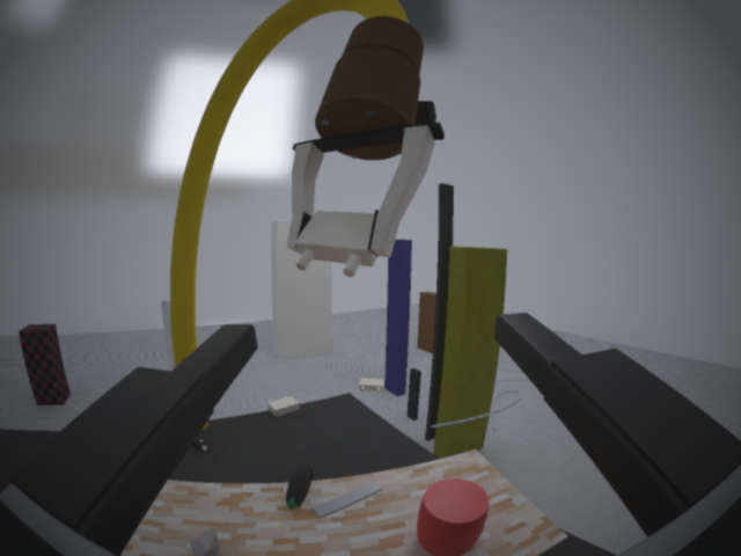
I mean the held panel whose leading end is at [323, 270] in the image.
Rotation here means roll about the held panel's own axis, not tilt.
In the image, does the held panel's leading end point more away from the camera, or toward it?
toward

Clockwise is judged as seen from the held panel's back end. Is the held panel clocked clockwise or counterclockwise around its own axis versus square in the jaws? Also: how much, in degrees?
counterclockwise, 6°

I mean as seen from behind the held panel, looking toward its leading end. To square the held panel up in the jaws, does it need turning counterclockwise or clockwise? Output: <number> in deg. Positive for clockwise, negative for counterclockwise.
6

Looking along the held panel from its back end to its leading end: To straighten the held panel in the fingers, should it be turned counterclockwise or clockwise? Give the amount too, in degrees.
clockwise, 6°

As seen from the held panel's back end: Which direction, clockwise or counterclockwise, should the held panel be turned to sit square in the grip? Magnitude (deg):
clockwise, 6°
